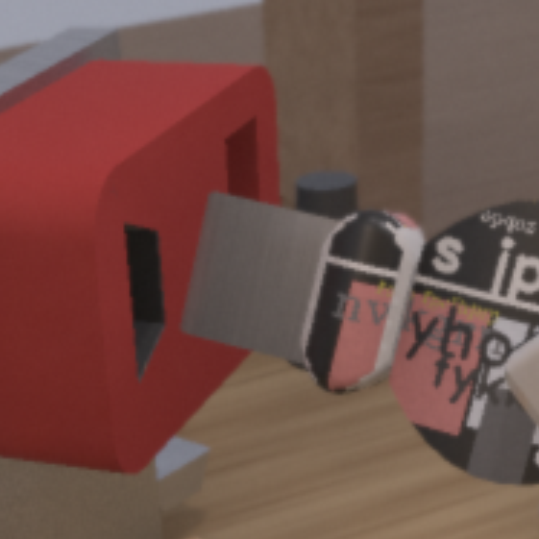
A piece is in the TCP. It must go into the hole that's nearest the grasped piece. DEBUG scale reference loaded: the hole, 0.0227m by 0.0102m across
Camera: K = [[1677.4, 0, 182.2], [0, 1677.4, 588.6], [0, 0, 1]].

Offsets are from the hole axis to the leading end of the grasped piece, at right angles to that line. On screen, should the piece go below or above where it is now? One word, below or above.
below
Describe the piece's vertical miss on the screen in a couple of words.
Too far up
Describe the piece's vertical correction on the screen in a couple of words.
Move it down
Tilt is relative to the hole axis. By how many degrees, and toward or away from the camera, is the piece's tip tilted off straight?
4 degrees, toward the camera.
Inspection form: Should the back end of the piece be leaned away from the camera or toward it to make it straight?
The back end should be leaned 4° toward the camera.
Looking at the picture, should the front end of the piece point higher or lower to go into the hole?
lower
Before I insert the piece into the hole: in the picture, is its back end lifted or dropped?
Dropped
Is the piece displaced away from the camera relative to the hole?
Yes
